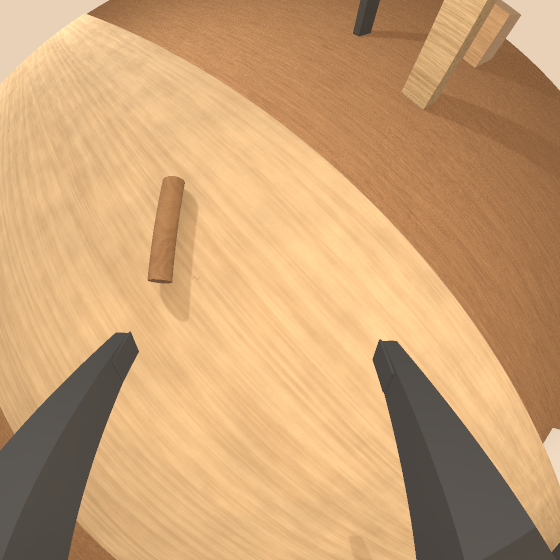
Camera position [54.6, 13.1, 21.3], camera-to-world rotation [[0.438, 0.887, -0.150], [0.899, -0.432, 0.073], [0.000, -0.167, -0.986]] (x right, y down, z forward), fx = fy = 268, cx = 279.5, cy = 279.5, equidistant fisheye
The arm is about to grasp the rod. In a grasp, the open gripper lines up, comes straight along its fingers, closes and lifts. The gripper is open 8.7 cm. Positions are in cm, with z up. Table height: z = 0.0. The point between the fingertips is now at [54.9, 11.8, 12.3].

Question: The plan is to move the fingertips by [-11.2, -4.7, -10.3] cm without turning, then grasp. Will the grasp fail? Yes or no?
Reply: Yes

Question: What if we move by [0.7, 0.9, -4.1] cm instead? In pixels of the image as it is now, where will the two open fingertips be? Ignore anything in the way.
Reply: [195, 344] and [368, 346]

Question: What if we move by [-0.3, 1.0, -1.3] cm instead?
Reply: [167, 323] and [381, 327]

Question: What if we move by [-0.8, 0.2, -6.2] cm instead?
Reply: [185, 322] and [334, 326]

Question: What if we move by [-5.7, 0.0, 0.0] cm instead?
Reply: [99, 216] and [302, 208]

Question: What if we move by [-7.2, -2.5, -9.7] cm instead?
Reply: [143, 262] and [251, 262]

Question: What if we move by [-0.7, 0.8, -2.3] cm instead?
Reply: [168, 317] and [365, 321]

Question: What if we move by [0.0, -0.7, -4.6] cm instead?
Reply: [169, 342] and [333, 347]

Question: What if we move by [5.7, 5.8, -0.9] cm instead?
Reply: [340, 409] and [503, 383]
